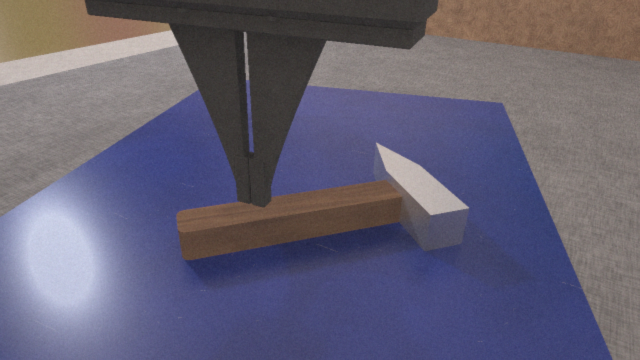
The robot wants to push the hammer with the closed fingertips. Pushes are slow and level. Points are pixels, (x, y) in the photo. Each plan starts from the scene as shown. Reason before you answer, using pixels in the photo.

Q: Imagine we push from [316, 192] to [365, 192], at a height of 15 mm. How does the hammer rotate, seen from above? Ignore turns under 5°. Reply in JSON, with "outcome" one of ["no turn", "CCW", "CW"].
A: Center of mass: [403, 197]
Looking along the push, its line passes 7 mm left of the center of mass.
The fingertip meets that side 74° from head-on, so it slides along it, and the force ends up right of the center of mass.
That turns it counterclockwise.
Answer: {"outcome": "CCW"}

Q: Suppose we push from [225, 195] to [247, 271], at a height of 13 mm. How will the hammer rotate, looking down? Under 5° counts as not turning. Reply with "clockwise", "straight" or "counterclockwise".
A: Center of mass: [403, 197]
Looking along the push, its line passes 133 mm right of the center of mass.
Pushing on the right turns it counterclockwise.
Answer: counterclockwise

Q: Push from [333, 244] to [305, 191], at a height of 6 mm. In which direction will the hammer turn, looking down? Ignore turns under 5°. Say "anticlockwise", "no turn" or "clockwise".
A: Center of mass: [403, 197]
Looking along the push, its line passes 68 mm left of the center of mass.
Pushing on the left turns it clockwise.
Answer: clockwise

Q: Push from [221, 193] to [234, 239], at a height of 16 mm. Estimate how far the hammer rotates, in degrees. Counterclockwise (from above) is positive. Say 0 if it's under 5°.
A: Center of mass: [403, 197]
Looking along the push, its line passes 136 mm right of the center of mass.
Pushing on the right turns it counterclockwise.
Answer: 17

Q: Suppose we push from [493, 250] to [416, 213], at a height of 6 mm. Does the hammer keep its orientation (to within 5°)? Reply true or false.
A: Center of mass: [403, 197]
The line of the push goes through the center of mass.
That leaves almost no lever to turn it.
Answer: true
